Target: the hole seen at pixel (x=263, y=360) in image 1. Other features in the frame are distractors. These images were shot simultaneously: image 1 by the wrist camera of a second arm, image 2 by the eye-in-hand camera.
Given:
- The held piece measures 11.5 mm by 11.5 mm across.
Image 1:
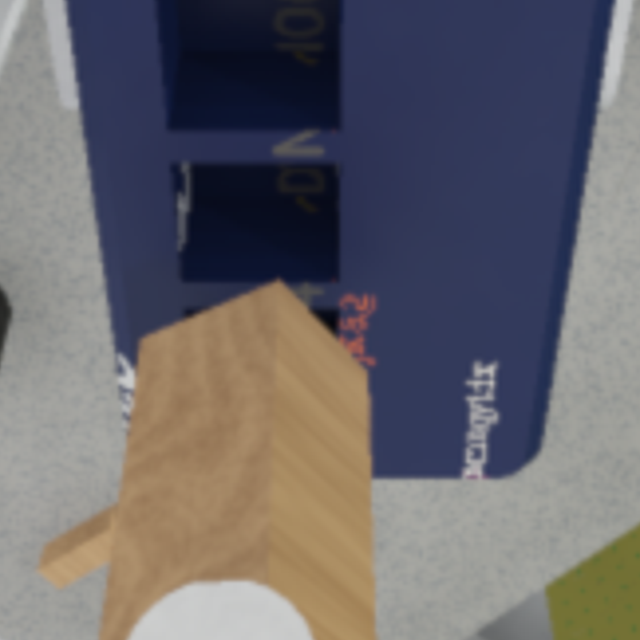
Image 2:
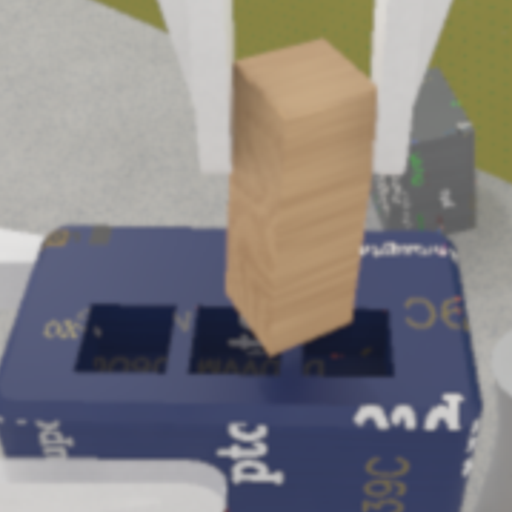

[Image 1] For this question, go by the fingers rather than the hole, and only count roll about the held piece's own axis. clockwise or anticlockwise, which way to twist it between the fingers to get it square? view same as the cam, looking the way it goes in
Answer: clockwise
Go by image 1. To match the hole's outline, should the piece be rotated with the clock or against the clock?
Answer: with
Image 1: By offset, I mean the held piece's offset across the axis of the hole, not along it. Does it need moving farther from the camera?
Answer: Yes.
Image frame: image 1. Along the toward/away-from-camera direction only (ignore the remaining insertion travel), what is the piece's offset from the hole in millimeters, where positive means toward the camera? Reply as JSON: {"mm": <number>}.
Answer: {"mm": 8}
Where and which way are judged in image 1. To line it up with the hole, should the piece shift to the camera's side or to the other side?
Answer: the other side
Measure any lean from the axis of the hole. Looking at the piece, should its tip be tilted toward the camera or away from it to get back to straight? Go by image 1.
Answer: away
